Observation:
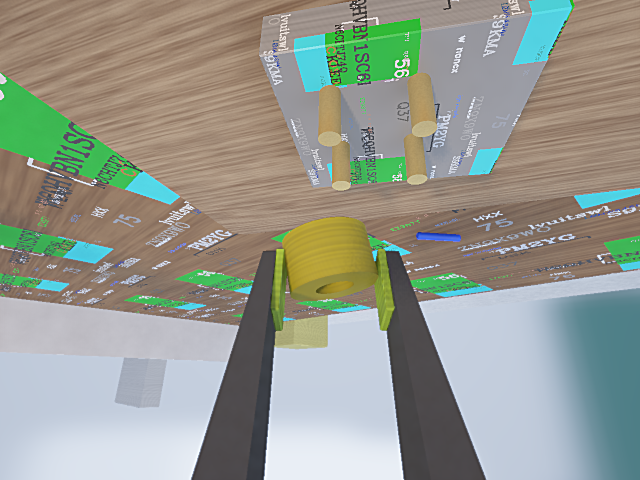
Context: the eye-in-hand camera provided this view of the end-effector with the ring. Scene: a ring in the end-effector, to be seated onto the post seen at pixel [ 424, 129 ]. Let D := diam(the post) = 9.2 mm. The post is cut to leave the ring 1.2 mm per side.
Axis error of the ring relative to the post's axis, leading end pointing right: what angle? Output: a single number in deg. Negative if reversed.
-12

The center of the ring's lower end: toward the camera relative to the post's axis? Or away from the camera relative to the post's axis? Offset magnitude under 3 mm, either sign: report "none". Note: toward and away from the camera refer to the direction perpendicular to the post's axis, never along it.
Toward

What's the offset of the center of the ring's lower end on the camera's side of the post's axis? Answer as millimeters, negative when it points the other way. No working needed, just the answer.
11
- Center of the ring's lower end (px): (323, 236)
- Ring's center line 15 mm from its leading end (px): (333, 281)
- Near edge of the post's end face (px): (425, 120)
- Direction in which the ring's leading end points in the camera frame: [-0.19, -0.90, 0.39]

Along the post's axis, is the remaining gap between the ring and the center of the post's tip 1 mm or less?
No
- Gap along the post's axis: 46 mm
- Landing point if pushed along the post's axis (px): (325, 120)
